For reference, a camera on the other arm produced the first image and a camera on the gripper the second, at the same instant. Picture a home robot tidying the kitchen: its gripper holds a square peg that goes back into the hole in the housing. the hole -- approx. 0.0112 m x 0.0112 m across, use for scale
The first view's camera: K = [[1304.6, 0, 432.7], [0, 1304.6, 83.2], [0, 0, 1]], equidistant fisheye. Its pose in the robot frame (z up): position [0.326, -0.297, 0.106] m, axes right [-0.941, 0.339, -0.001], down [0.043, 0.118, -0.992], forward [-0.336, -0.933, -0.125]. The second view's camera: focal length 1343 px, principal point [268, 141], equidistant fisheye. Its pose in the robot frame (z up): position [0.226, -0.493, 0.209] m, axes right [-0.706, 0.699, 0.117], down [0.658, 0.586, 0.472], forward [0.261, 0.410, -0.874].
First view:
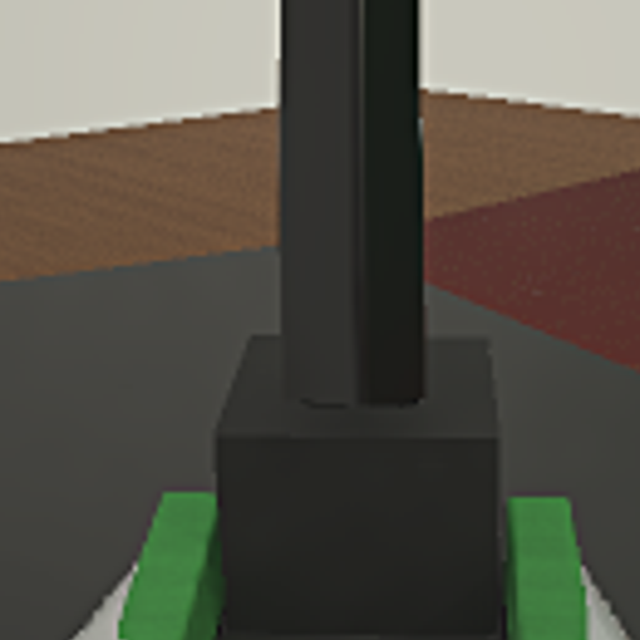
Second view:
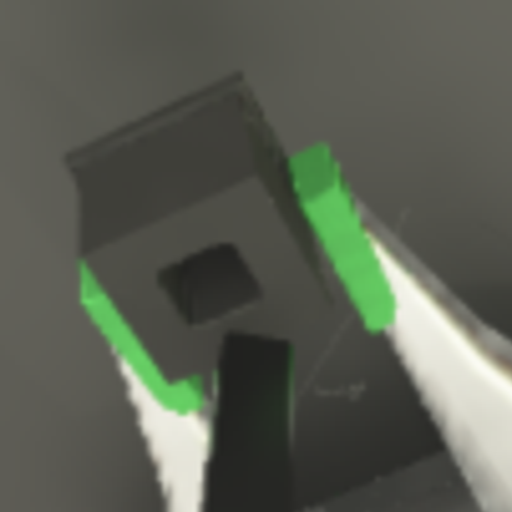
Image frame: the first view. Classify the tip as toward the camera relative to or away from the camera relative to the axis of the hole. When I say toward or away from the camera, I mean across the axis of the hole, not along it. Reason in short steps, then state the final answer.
The first view: tip at [353, 398], hole at [363, 382]
The second view: tip at [253, 367], hole at [210, 286]
Let g be the gap along the axis, d the offset away from the first view's camera, and s the offset to the right in the first view
s ≈ -0.9 mm
In the first view it looks -1.4 mm out along the axis: 0.92 g + 0.39 d = -1.4
In the second view it looks 12.0 mm out along the axis: 0.6 g - 0.74 d - 0.3 s = 12.0
Solving: g = 3.9 mm, d = -12.7 mm
Answer: Toward
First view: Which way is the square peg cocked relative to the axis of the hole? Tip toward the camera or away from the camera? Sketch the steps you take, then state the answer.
If it were straight, the square peg would be seen about 66° from end-on
It's seen about 85° from end-on
Its tail end leans 85 - 66 = 19° away from the camera, so its tip points toward the camera
Answer: Toward
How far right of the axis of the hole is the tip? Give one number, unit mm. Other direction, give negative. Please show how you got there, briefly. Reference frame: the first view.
Tip at [353, 398], hole at [363, 382]
Gap along the axis ≈ 3.8 mm
Pushed straight in, it lands at [354, 437]
Its miss has a component of 9.6 px left
Scale that way ≈ 10.62 px/mm
Offset = 9.6 / 10.62 = 0.9 mm
Answer: -0.9
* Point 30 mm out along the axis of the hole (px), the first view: [358, 82]
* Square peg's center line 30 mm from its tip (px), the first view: [350, 64]
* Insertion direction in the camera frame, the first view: [0.00, 0.99, 0.17]
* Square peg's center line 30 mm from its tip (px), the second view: [247, 470]
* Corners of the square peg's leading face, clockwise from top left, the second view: [224, 329], [295, 342], [281, 405], [212, 393]
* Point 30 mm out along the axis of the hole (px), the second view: [237, 439]
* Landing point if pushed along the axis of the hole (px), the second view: [250, 350]
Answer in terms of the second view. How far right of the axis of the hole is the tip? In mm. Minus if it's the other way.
3.7
